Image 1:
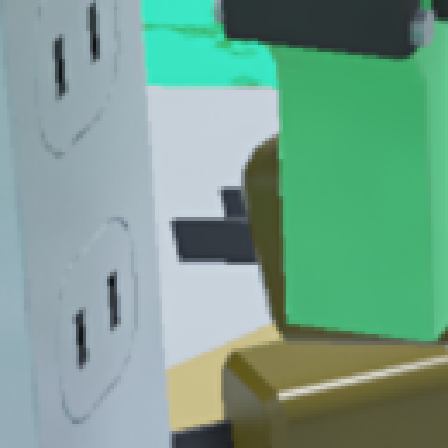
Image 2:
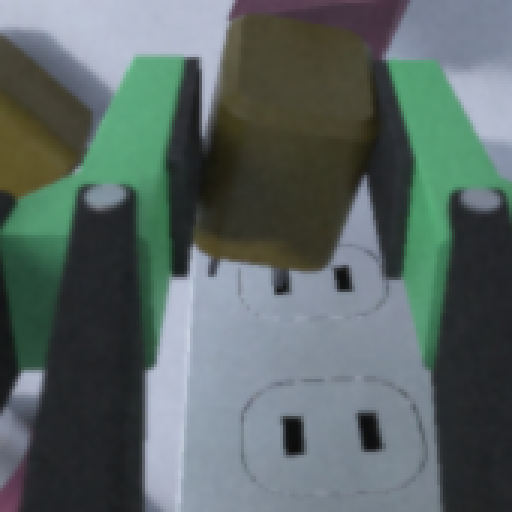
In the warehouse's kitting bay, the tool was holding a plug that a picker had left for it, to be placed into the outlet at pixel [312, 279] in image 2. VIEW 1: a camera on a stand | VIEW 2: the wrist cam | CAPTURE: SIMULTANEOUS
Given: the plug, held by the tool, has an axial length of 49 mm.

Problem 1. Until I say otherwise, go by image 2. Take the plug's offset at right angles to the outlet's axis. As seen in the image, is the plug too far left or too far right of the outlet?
Too far left

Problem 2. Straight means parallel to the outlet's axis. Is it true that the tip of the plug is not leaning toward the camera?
Yes

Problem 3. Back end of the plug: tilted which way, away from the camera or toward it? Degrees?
Toward the camera, 10.4°

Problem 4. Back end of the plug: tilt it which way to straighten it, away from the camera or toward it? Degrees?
Away from the camera, 10.4°

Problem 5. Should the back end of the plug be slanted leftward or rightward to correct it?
It should be slanted leftward.

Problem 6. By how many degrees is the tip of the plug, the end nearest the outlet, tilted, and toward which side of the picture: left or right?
12.7° to the left

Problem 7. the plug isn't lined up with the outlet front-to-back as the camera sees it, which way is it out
forward, toward the camera

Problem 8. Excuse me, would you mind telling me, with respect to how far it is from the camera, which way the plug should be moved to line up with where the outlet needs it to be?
Farther from the camera
